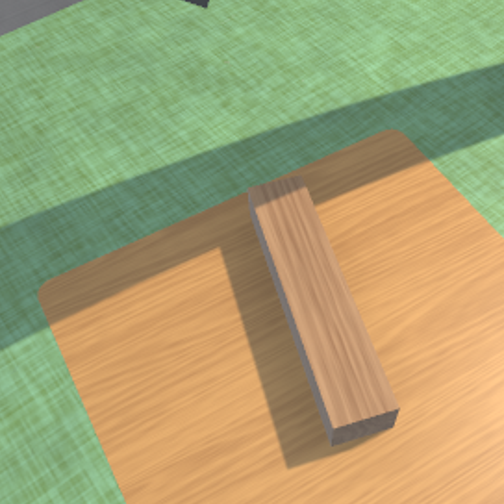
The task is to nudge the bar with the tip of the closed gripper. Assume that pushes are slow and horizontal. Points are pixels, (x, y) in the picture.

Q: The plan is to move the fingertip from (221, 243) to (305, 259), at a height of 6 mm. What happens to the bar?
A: It slides, and turns clockwise by about 25° (seen from above).
